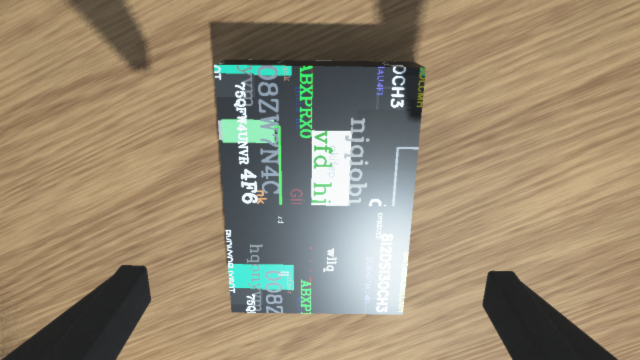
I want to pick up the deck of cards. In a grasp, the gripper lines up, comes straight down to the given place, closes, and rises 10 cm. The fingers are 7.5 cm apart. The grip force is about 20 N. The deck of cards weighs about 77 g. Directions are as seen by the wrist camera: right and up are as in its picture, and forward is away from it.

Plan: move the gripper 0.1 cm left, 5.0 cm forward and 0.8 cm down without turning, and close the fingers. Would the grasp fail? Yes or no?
Yes

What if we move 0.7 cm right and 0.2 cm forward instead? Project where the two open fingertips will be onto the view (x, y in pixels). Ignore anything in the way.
[185, 280] and [511, 285]

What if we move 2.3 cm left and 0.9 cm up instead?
[47, 243] and [382, 248]

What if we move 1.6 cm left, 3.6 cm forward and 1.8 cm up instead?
[142, 197] and [386, 201]

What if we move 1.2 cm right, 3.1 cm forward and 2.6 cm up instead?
[230, 168] and [485, 172]

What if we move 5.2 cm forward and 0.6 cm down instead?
[208, 264] and [427, 268]
